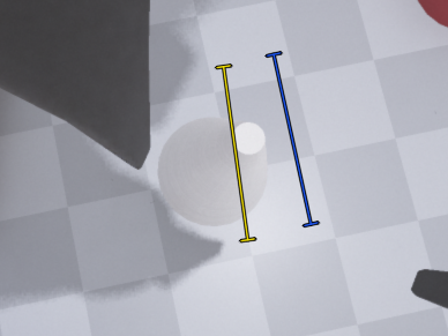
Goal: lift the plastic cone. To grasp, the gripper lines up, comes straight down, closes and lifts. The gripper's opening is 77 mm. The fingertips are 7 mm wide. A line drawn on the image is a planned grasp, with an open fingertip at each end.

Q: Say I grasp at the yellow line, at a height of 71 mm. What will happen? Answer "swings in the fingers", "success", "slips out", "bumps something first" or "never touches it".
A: success
